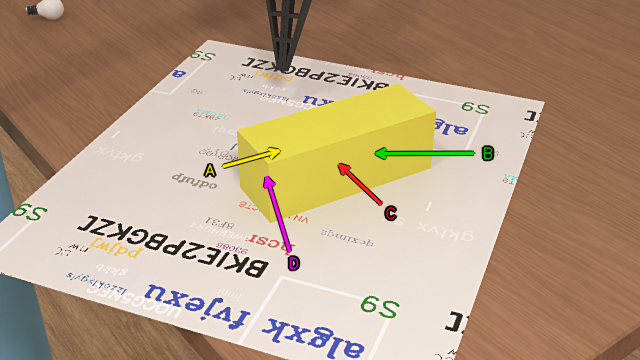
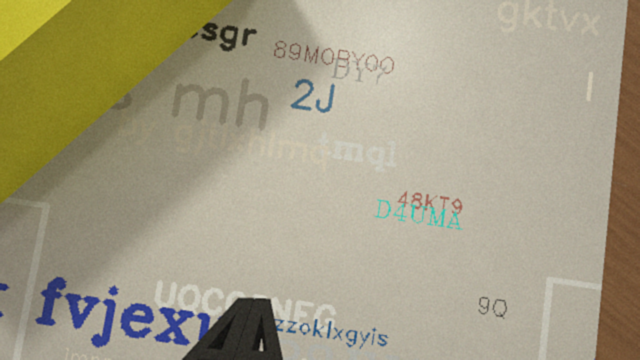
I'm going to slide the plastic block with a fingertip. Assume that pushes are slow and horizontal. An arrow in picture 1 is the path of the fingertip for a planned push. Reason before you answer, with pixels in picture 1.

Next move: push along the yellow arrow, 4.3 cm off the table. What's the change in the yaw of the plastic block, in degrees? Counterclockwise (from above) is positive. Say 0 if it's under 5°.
Center of mass: (337, 149)
Path: (223, 166) to (278, 151)
The line of the push goes through the center of mass.
That leaves almost no lever to turn it.
Answer: 0
